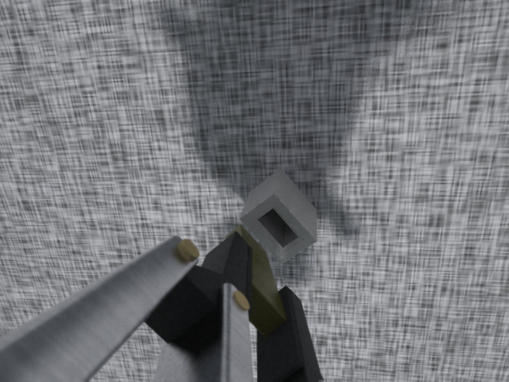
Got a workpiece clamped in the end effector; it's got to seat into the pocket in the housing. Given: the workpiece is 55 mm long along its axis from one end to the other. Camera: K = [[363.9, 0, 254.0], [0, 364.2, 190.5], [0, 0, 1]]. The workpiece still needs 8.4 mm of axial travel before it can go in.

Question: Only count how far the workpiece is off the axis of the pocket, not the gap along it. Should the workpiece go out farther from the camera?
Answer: No
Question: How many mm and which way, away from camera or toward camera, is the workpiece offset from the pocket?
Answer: 5.8 mm away from the camera.
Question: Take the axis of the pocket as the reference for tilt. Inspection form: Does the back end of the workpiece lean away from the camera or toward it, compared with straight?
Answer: The back end leans 14° toward the camera.
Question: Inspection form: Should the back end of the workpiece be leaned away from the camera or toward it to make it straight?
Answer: The back end should be leaned 14° away from the camera.
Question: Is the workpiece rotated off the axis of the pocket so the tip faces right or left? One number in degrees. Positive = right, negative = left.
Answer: -10
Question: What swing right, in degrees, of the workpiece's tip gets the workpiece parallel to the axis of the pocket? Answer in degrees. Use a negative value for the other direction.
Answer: 10
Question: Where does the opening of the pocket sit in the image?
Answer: [277, 230]
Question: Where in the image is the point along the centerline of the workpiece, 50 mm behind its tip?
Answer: [255, 300]
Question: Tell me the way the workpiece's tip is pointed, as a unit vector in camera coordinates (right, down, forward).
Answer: [-0.08, -0.19, 0.98]
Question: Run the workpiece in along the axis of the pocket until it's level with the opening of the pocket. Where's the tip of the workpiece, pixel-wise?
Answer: [249, 234]
